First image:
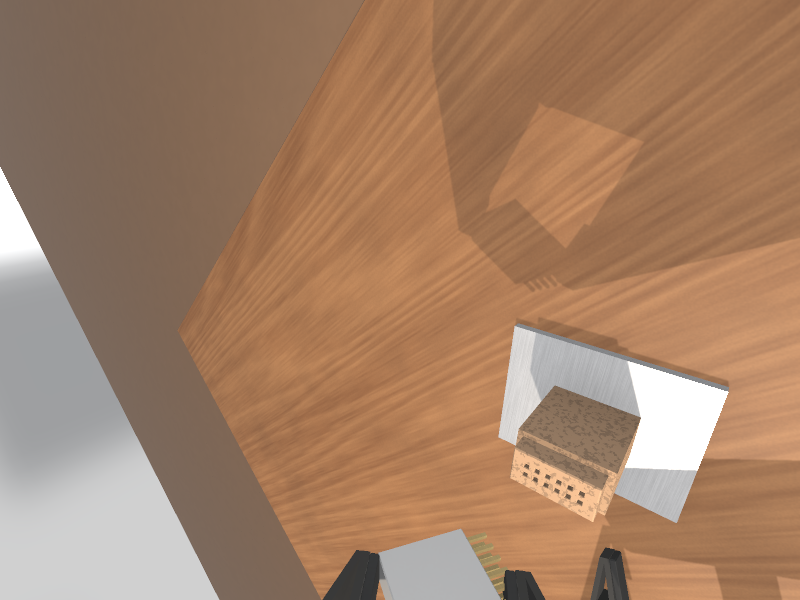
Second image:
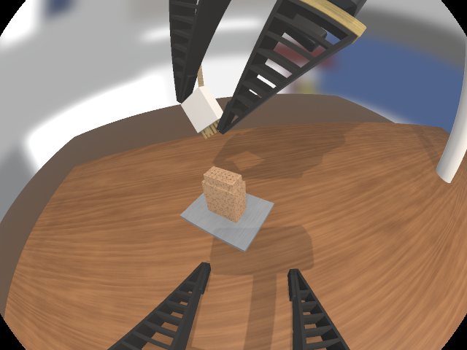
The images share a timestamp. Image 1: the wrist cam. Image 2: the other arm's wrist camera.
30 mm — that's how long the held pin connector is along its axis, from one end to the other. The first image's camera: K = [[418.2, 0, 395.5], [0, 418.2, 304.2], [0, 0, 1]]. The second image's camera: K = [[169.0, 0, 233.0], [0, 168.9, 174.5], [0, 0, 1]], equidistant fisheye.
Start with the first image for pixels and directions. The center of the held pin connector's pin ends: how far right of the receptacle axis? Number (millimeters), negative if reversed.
0
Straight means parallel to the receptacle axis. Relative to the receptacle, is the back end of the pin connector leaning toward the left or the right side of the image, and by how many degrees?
Toward the left side, 31 degrees
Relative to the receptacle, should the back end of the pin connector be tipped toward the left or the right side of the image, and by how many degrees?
Toward the right side, 31 degrees
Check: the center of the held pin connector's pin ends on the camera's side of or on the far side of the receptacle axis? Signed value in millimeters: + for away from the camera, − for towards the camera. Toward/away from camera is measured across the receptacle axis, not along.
1
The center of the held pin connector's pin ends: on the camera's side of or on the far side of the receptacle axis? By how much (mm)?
1 mm to the far side
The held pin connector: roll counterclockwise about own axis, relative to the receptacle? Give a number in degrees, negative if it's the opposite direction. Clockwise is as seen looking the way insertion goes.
2
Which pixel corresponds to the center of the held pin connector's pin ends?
(502, 568)
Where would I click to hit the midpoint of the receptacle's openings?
(551, 483)
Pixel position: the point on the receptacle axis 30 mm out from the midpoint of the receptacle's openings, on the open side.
(510, 551)
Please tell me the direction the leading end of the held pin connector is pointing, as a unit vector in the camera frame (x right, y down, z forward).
[0.95, -0.10, 0.31]
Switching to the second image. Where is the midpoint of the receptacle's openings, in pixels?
(221, 174)
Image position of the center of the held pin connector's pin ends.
(215, 132)
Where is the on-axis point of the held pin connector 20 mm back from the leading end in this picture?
(200, 107)
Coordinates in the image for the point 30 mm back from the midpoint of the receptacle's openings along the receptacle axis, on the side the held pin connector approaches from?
(217, 139)
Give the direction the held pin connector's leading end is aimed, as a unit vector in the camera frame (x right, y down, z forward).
[0.50, 0.83, 0.26]
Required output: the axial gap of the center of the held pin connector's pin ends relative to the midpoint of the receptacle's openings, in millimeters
35
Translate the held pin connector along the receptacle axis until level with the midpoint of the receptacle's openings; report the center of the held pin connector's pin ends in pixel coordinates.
(221, 175)
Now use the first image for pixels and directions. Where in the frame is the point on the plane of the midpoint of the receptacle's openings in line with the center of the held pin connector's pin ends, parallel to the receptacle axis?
(552, 486)
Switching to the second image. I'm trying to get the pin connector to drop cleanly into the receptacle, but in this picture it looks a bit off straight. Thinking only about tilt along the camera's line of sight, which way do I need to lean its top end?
Toward the camera
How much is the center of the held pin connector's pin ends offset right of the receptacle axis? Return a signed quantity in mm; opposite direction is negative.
0
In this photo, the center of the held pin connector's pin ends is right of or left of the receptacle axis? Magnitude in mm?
0 mm
